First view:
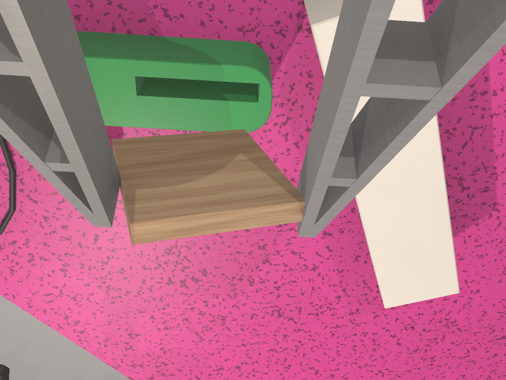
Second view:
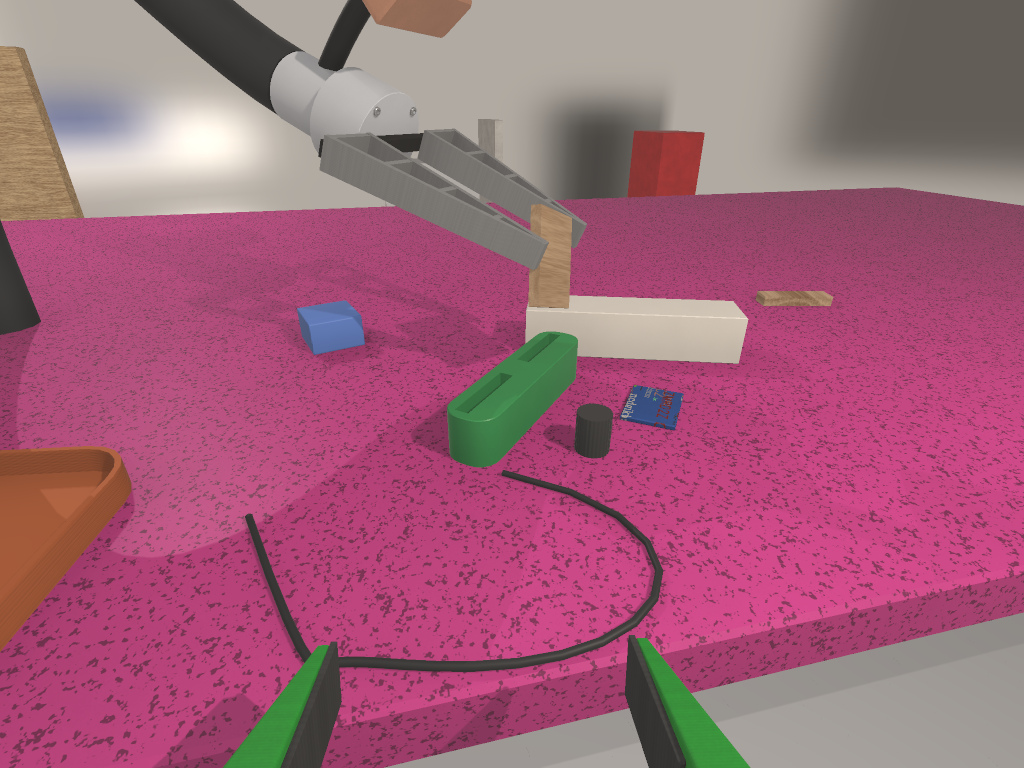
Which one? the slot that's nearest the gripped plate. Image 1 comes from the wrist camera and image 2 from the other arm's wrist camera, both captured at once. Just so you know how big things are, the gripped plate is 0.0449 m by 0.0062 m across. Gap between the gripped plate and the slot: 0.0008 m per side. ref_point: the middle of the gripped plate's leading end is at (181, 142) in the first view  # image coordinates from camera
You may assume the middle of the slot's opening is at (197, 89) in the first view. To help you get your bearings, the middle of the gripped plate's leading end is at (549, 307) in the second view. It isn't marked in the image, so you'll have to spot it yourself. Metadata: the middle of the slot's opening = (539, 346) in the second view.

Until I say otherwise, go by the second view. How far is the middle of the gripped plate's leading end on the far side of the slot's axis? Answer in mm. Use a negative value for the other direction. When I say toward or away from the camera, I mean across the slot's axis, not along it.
-6
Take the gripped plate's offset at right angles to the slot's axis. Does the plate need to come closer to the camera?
No.
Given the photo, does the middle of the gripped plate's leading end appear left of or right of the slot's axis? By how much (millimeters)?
right, 5 mm
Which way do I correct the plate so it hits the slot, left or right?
left
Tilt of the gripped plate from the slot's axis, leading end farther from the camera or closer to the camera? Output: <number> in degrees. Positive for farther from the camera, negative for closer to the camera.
-20
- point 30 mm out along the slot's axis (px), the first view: (189, 127)
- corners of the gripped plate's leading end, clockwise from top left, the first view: (112, 139), (244, 128), (243, 145), (113, 156)
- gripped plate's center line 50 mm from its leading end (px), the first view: (218, 213)
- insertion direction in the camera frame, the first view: [0.00, -0.58, 0.81]
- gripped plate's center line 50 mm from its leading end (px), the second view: (552, 219)
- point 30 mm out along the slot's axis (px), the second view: (541, 300)
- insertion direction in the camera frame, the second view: [0.00, 0.89, 0.46]
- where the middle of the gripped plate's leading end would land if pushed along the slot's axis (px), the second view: (548, 350)
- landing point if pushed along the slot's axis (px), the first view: (189, 106)
